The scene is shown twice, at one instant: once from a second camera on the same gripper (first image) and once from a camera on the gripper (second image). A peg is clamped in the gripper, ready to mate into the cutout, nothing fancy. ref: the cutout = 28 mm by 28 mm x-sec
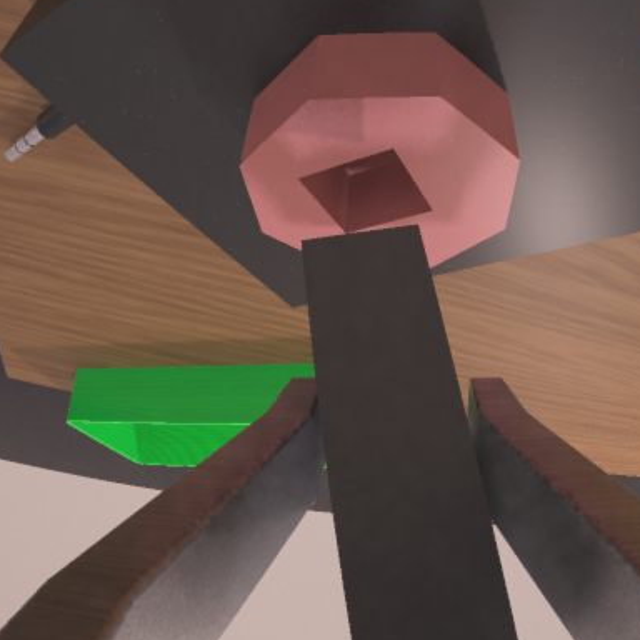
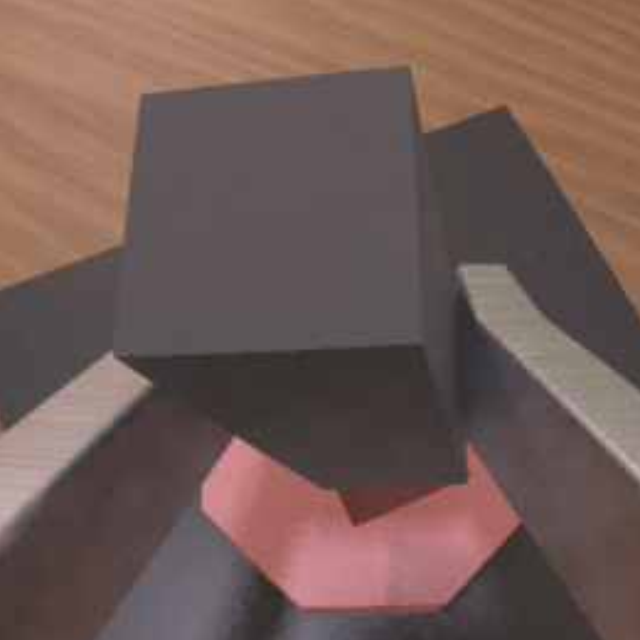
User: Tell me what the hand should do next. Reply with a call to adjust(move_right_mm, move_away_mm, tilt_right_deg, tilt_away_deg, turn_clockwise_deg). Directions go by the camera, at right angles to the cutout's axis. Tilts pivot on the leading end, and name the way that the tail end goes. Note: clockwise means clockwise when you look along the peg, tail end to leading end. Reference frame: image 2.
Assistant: adjust(-0.5, 0.8, 9, 7, -24)

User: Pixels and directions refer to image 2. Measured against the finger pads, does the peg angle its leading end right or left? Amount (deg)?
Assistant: Right, 10°
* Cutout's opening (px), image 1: [367, 194]
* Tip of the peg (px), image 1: [363, 268]
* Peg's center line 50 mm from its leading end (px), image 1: [396, 455]
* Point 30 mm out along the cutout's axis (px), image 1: [364, 288]
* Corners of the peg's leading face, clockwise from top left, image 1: [301, 240], [418, 224], [416, 292], [315, 306]
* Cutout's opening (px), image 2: [386, 445]
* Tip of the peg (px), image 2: [393, 416]
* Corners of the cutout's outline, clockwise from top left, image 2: [302, 414], [416, 367], [471, 475], [353, 527]
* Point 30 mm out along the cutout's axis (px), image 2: [392, 404]
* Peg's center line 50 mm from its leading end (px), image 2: [350, 346]
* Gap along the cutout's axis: 24.6 mm
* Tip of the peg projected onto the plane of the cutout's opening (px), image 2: [388, 449]
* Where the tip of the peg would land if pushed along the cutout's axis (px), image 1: [365, 192]

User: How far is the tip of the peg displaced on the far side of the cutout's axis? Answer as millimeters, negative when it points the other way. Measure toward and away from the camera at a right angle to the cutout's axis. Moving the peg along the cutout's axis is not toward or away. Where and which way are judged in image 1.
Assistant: -0.8

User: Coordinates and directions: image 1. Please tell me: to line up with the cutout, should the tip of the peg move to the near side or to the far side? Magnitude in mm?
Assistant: Far side, 0.8 mm
